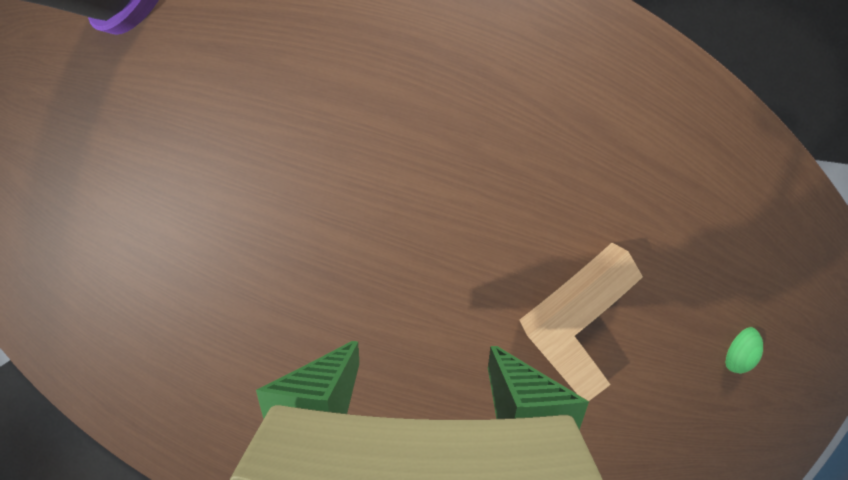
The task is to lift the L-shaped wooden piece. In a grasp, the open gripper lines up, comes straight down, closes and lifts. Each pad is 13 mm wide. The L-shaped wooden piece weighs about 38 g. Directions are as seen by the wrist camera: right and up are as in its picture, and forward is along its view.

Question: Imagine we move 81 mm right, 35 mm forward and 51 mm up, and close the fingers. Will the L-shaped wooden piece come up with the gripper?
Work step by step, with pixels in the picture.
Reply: Open fingertips: [506, 248] and [604, 251]
Their height above the table: 6 mm
Way in: a finger hits the L-shaped wooden piece at [615, 262].
Answer: No.
